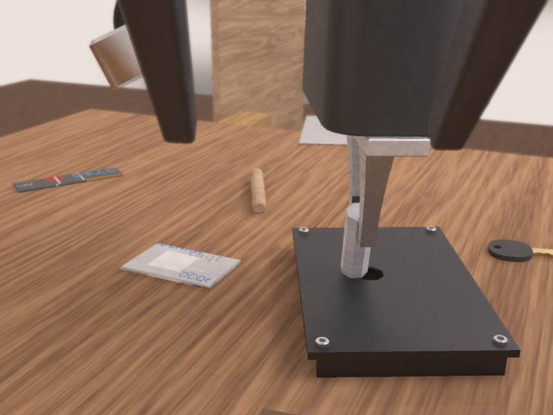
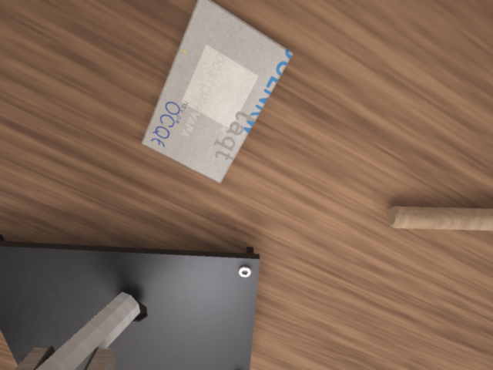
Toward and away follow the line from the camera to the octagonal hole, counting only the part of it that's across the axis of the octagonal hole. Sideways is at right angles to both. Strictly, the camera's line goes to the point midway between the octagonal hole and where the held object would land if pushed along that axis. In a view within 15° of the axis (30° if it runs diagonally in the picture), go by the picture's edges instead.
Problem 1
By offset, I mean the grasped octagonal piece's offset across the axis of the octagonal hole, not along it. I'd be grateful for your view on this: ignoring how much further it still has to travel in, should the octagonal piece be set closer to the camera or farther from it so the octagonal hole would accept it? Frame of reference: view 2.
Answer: farther

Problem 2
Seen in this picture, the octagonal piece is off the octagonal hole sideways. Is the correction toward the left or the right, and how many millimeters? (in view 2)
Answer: Toward the right, 2.5 mm

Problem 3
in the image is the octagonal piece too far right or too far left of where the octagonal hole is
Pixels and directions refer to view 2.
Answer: too far left

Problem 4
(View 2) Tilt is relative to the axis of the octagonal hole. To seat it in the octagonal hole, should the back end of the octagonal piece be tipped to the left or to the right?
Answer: right
